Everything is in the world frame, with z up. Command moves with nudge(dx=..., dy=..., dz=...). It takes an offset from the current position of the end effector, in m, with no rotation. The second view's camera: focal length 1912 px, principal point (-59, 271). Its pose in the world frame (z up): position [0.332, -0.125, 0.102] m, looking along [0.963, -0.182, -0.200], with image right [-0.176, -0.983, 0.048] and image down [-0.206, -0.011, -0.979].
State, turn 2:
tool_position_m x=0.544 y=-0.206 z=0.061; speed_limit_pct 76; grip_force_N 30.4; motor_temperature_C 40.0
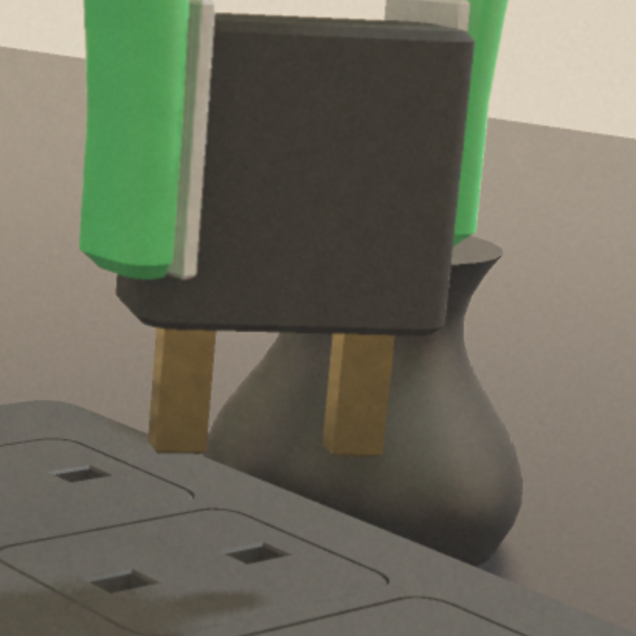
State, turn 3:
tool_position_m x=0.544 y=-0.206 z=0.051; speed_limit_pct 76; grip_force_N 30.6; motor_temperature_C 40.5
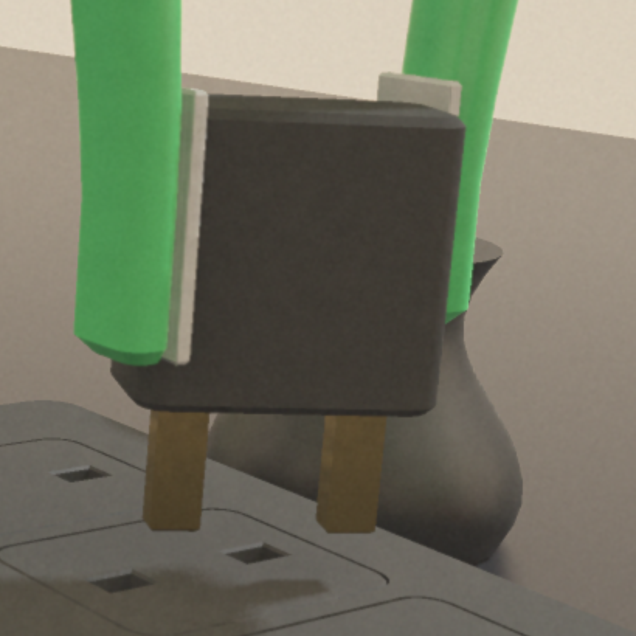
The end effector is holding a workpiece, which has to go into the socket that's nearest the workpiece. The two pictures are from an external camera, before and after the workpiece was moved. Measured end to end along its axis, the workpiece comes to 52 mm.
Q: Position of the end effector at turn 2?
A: x=0.544 y=-0.206 z=0.061
